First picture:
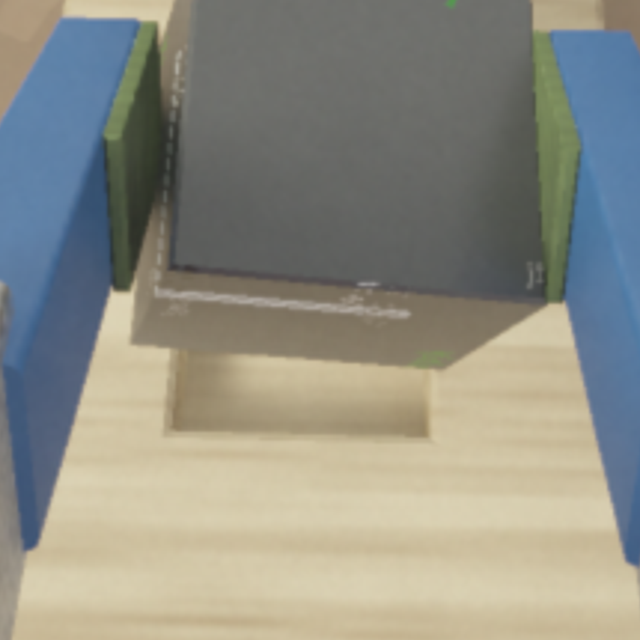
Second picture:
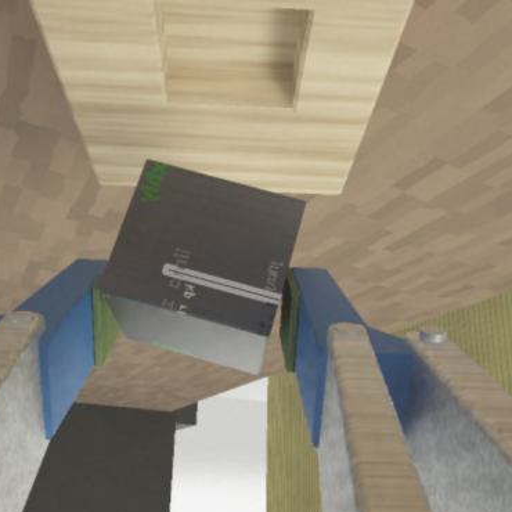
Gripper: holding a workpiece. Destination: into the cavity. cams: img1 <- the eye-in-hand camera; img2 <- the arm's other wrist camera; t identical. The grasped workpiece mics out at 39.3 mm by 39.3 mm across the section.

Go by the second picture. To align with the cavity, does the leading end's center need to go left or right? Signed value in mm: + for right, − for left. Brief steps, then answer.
Leading end at (226, 217), cavity at (230, 64)
Gap along the axis ≈ 49.2 mm
Pushed straight in, it lands at (232, 64)
Its miss has a component of 1.7 px right
Scale that way ≈ 3.44 px/mm
Offset = 1.7 / 3.44 = 0.5 mm
Answer: -0.5

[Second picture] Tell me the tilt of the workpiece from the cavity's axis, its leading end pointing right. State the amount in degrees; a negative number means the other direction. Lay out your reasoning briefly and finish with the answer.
Leading end at (226, 217)
30 mm back along its center line: (193, 320)
If it were straight, that would be at (221, 324)
The difference has a component of 28.7 px left
At about 3.97 px/mm, that's 28.7 / 3.97 = 7.2 mm
Its rear end leans asin(7.2 / 30) = 14° that way, so its leading end points right
Answer: 14
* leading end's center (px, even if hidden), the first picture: (296, 205)
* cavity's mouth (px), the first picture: (305, 303)
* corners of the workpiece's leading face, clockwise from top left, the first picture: (162, 53), (434, 87), (437, 366), (133, 341)
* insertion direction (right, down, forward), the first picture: [-0.01, 0.48, 0.88]
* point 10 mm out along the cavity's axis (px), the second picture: (229, 93)
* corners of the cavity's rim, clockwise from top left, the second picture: (152, 4), (309, 13), (292, 111), (166, 105)
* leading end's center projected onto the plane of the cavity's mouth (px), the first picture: (302, 303)
